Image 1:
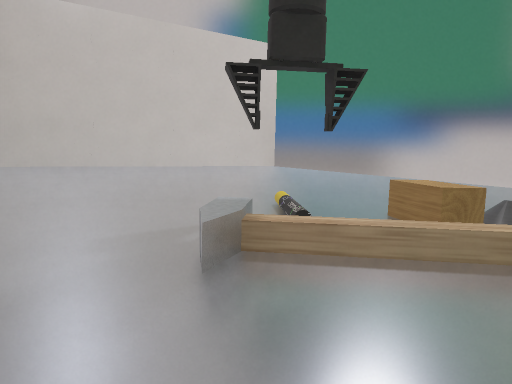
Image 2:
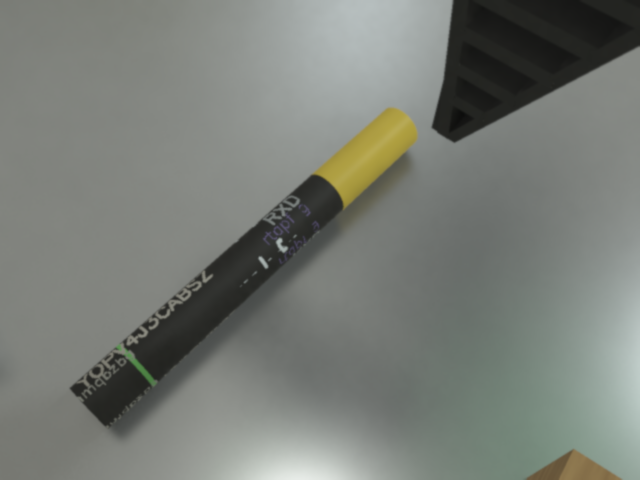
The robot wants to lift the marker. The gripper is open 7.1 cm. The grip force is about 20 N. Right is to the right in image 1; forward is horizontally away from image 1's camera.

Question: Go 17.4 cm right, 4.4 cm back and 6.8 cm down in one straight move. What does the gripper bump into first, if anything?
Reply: The block
